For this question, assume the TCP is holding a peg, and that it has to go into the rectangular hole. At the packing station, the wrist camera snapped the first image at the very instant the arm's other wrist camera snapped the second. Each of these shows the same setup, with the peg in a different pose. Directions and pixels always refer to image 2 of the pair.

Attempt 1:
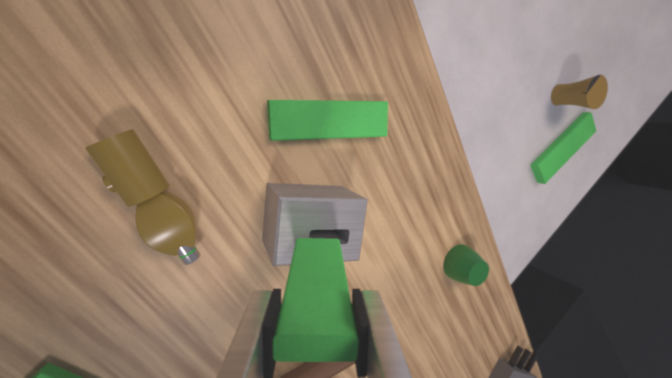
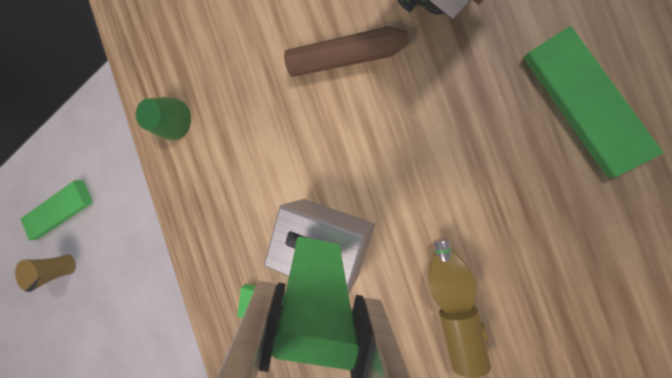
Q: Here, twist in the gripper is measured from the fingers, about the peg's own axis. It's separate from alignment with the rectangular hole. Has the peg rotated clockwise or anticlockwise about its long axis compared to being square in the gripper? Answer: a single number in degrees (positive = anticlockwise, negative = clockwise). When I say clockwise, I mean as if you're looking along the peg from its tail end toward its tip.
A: -1

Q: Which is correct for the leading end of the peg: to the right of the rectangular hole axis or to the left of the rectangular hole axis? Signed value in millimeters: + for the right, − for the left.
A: 6.5

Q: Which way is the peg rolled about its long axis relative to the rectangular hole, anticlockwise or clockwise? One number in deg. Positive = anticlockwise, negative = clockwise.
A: 4
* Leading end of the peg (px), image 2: (317, 247)
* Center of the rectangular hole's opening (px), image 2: (305, 244)
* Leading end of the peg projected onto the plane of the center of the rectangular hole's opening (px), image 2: (320, 245)
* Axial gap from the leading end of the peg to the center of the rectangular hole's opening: 3.4 mm

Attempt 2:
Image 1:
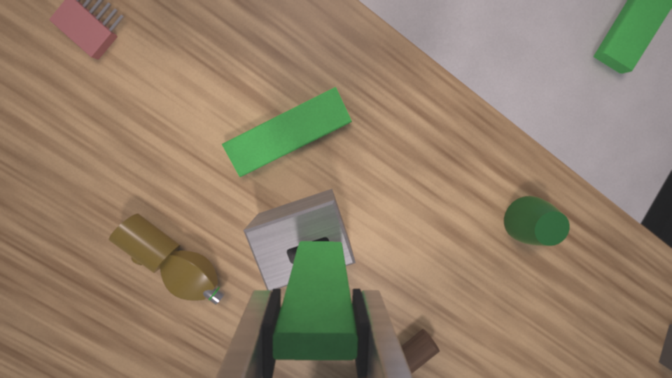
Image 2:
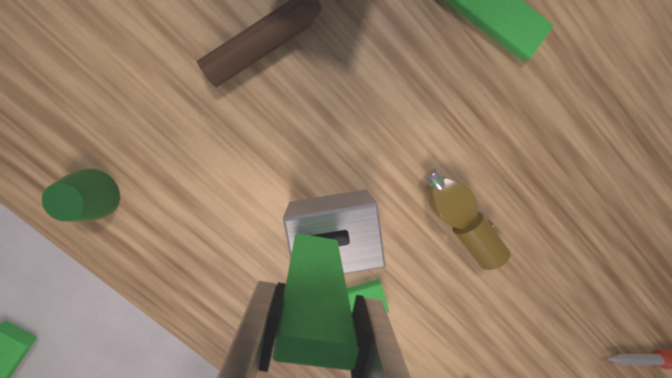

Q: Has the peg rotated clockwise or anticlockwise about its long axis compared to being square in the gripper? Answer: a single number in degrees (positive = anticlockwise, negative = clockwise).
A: 0

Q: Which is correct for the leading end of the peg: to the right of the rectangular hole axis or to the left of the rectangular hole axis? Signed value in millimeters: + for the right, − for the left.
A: -4.9

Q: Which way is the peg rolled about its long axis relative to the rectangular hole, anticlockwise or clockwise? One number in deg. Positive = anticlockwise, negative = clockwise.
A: -20
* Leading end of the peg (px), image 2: (315, 243)
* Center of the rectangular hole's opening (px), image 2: (327, 240)
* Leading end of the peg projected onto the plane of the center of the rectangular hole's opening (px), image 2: (315, 242)
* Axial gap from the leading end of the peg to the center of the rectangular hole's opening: 2.1 mm

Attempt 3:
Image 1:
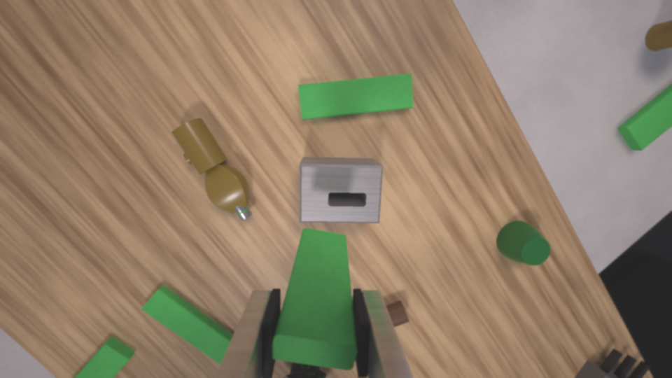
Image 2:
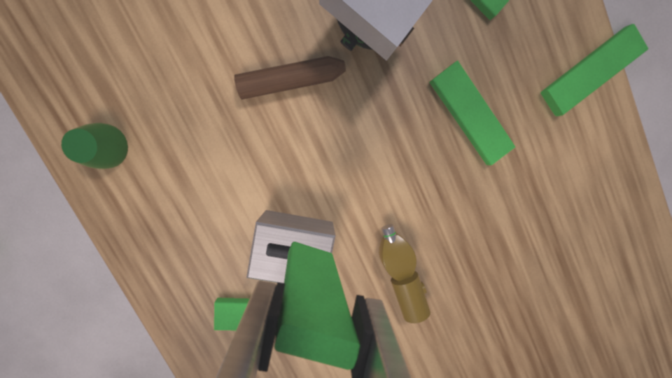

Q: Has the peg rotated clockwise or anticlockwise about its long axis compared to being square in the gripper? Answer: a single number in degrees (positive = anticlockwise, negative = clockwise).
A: -9

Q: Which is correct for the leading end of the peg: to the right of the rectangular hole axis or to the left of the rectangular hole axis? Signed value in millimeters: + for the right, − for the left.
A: 11.2

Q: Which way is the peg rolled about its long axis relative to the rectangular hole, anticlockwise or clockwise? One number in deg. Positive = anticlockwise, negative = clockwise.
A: -9
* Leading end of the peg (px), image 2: (310, 254)
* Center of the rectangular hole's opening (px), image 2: (285, 252)
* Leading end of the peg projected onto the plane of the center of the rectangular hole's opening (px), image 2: (311, 236)
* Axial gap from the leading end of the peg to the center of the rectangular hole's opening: 24.2 mm

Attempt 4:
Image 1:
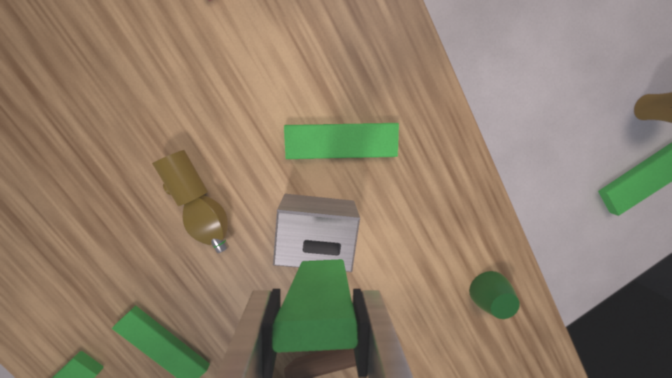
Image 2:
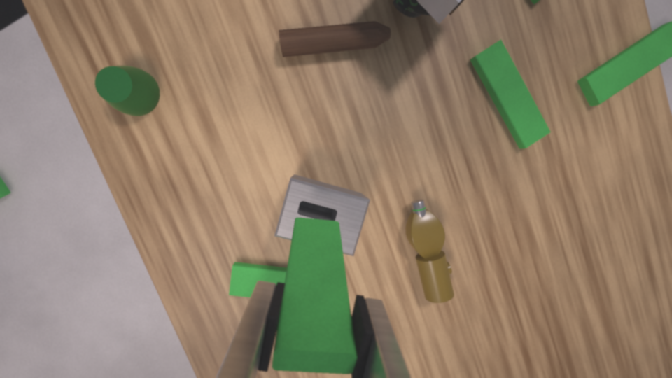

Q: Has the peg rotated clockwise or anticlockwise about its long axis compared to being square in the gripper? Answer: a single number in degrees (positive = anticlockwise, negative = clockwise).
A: 4

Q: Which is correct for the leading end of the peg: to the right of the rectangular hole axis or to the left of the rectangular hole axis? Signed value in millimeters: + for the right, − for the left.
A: -0.6

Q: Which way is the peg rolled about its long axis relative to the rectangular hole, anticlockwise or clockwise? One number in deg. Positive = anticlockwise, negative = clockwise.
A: 9
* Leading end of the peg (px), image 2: (316, 226)
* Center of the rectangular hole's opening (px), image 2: (317, 212)
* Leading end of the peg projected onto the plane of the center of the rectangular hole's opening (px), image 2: (316, 215)
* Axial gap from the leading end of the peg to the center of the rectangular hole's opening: 21.8 mm

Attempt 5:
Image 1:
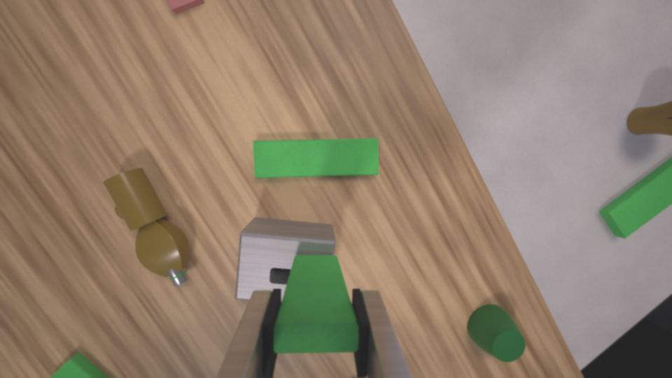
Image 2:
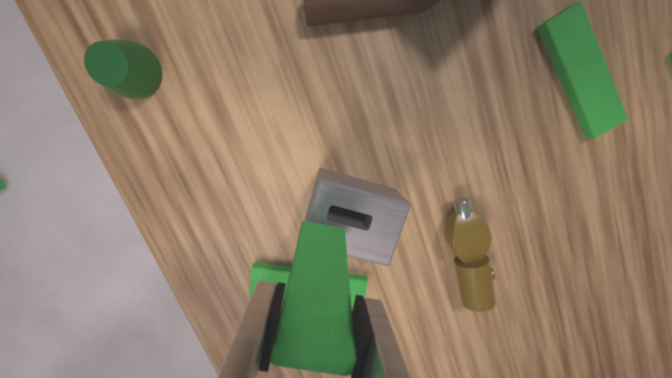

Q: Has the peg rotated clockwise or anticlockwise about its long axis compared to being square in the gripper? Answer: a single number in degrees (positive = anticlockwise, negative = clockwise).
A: 0

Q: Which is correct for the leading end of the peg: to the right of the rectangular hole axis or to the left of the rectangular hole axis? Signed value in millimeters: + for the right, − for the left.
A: -11.4

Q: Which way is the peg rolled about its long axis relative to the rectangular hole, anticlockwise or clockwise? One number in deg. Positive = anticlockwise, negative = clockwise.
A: 5
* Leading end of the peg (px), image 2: (322, 231)
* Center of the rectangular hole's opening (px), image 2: (349, 218)
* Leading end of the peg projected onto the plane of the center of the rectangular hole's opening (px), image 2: (322, 229)
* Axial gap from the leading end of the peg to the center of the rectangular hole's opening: 1.9 mm
